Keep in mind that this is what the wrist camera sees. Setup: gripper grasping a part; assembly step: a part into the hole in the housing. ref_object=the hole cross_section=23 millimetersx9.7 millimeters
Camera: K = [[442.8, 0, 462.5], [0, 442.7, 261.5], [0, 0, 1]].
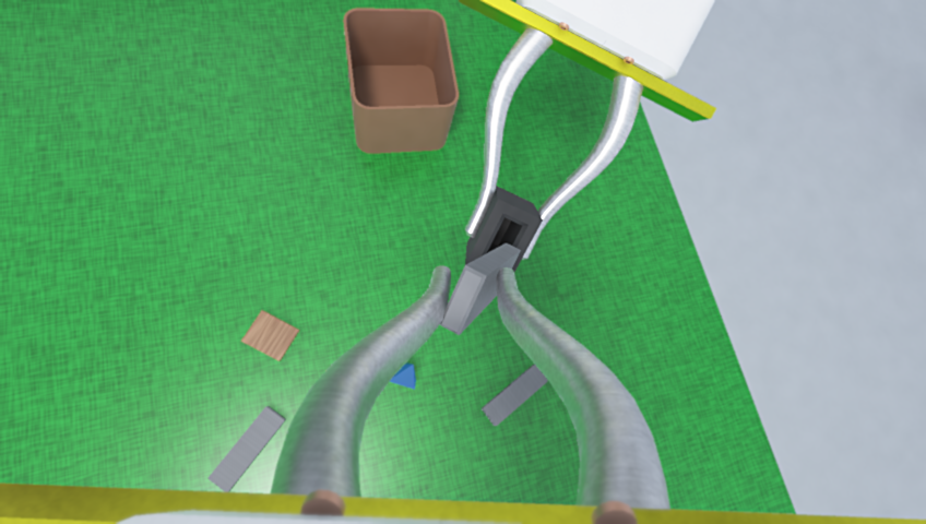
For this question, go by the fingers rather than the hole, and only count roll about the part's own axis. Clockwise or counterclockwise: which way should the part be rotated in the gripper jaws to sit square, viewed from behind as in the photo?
Counterclockwise

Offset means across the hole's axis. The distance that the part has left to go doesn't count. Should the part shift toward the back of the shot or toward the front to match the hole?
Toward the front

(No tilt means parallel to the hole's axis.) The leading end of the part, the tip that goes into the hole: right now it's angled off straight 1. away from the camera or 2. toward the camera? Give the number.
1

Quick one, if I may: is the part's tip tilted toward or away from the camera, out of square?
Away

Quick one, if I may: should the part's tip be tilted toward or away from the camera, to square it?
Toward

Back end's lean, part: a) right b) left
b

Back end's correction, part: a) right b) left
a

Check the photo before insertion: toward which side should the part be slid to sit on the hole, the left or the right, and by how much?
The right, 1 mm

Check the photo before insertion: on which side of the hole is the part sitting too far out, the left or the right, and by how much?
The left, 1 mm

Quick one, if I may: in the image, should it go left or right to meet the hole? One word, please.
right
